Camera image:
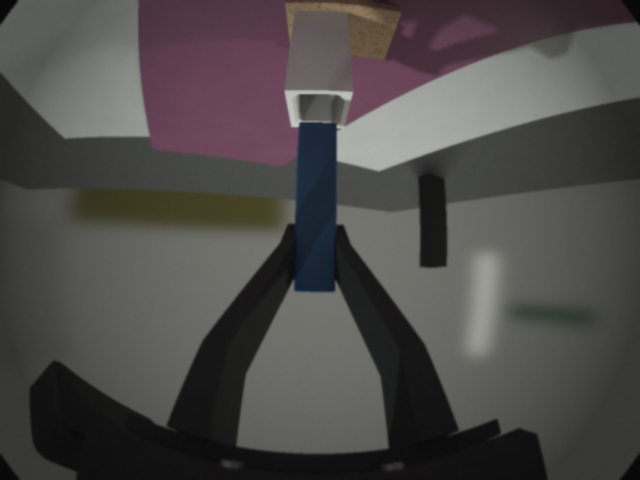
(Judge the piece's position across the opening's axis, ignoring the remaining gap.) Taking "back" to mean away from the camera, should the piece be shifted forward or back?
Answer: back
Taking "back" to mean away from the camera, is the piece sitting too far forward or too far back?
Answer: too far forward
